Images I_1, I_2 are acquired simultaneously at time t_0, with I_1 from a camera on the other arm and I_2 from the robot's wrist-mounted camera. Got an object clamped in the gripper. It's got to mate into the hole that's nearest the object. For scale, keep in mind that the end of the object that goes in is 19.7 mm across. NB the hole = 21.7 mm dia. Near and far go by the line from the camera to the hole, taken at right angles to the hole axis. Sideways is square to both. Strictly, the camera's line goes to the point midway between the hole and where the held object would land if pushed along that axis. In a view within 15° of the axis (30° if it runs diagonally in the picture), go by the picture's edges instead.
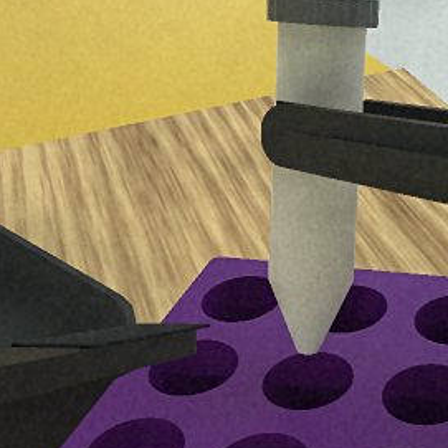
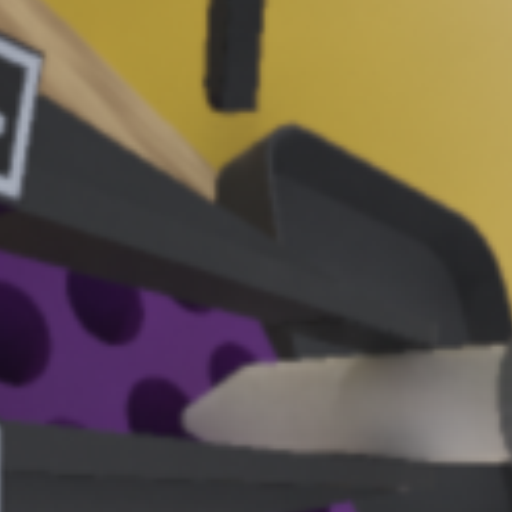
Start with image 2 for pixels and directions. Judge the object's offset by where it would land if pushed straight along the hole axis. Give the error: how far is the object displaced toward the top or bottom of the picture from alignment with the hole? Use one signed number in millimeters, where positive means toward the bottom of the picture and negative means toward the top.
+1.8 mm

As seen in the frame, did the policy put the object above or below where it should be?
Below

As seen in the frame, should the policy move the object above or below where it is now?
Above

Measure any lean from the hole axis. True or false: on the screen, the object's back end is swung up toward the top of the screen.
False

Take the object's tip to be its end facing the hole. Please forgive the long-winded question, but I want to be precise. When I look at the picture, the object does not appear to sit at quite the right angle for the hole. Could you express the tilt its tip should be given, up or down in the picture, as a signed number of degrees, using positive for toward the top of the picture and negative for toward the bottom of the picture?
-19°
